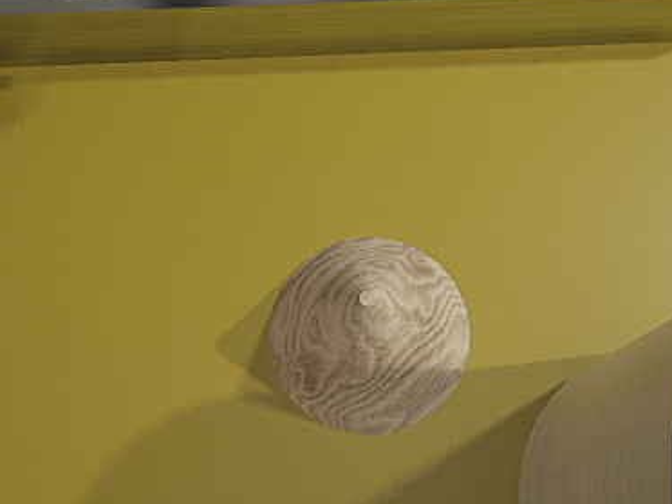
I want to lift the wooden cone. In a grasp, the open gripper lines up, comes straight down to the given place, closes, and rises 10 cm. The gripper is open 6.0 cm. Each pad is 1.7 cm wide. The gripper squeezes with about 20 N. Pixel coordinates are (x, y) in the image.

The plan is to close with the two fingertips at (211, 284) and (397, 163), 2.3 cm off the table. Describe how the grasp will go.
The fingers miss it, and close on air.
